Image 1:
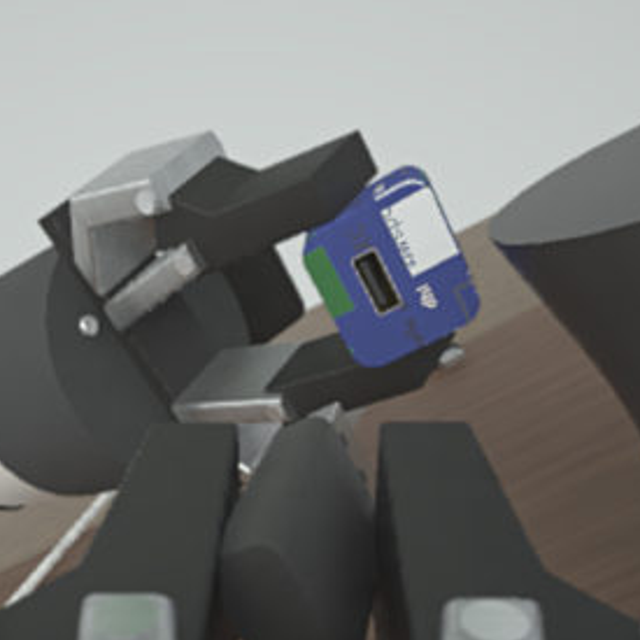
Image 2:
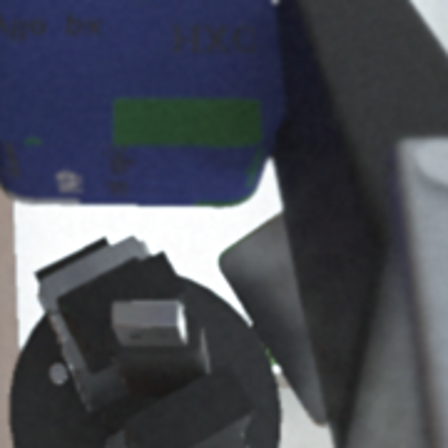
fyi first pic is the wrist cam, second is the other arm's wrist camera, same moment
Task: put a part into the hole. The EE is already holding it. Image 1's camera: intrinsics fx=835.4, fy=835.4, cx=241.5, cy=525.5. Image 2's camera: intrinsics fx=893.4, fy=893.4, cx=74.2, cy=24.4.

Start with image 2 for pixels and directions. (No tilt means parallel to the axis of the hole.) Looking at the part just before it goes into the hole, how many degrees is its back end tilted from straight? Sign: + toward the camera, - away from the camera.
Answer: +3°
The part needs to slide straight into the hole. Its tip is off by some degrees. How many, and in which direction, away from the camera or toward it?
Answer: 3 degrees, away from the camera.
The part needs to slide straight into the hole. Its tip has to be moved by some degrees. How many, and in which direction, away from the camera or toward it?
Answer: 3 degrees, toward the camera.
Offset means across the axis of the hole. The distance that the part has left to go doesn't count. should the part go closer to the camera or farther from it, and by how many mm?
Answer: farther from the camera, 5 mm
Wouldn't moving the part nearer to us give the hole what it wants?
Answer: No
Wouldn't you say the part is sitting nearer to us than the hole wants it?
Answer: Yes
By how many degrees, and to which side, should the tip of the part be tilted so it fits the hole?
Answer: 8° to the right
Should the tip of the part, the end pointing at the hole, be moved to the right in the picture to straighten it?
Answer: Yes
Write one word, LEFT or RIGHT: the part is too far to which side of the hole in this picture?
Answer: RIGHT
